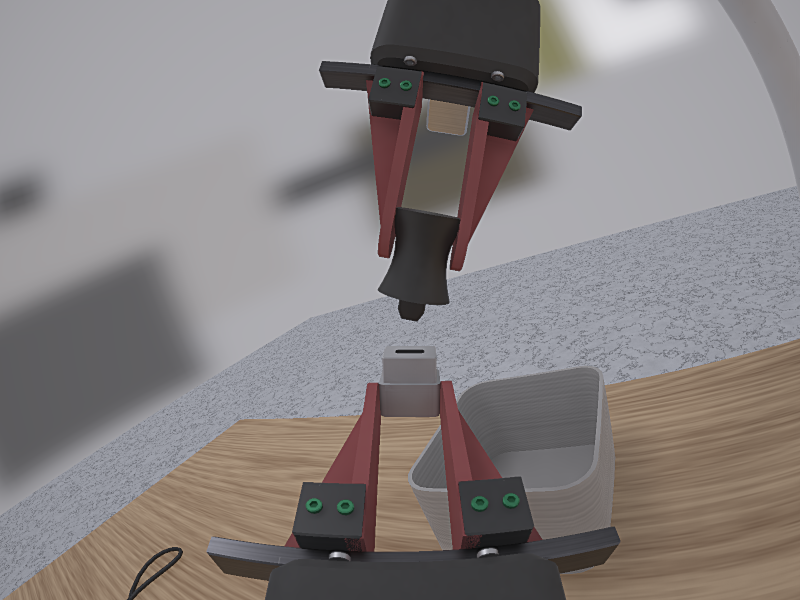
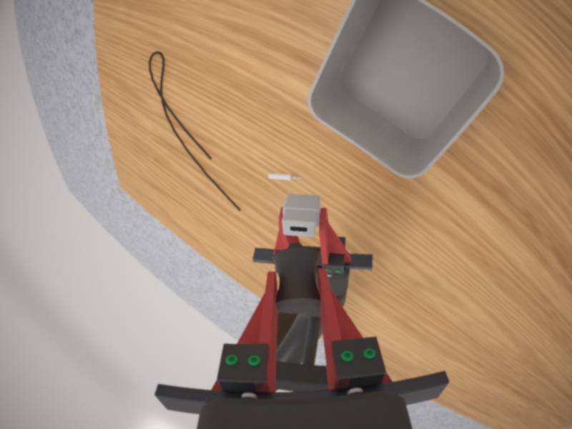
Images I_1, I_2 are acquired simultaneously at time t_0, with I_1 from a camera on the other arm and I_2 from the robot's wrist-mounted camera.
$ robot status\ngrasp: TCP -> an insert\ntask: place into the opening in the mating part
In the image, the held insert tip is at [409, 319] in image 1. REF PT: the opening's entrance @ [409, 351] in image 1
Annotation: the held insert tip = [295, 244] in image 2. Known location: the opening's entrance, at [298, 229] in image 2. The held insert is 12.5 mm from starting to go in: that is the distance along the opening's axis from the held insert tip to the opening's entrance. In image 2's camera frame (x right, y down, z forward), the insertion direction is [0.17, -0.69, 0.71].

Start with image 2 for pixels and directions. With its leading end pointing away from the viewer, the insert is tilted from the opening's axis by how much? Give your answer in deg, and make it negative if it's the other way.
-2

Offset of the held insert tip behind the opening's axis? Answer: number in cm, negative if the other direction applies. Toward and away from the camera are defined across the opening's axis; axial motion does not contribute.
0.0

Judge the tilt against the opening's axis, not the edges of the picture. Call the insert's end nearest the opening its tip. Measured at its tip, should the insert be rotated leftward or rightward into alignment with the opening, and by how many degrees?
Rightward, 11°
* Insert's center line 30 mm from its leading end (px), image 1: [423, 240]
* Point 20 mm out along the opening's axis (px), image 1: [409, 299]
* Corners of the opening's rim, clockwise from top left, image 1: [395, 349], [424, 349], [424, 353], [394, 353]
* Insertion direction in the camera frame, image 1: [0.02, 0.98, 0.22]
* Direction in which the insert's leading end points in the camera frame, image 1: [-0.16, 0.94, 0.28]
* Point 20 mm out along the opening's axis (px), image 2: [293, 254]
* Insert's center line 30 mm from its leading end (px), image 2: [297, 289]
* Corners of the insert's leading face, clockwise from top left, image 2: [290, 243], [300, 242], [301, 244], [290, 245]
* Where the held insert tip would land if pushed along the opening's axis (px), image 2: [298, 228]
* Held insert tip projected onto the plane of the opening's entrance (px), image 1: [409, 351]

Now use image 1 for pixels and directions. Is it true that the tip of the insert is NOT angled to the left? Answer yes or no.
no

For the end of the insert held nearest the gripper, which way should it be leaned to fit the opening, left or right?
left
